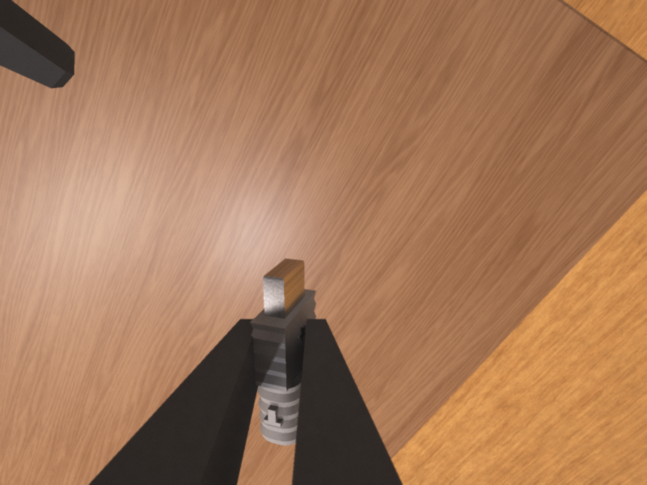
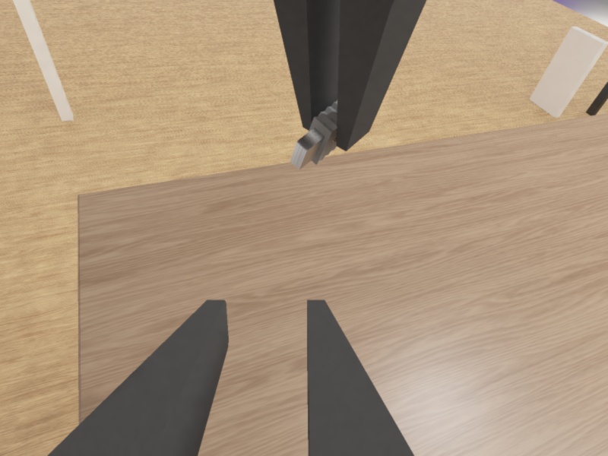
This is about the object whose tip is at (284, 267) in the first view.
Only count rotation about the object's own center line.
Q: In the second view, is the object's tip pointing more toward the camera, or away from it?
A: Toward
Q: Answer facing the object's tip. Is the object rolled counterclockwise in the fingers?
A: No
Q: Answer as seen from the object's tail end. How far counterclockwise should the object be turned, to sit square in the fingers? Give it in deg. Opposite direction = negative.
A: -18
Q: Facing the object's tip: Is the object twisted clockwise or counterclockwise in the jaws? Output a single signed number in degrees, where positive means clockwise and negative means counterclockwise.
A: 18
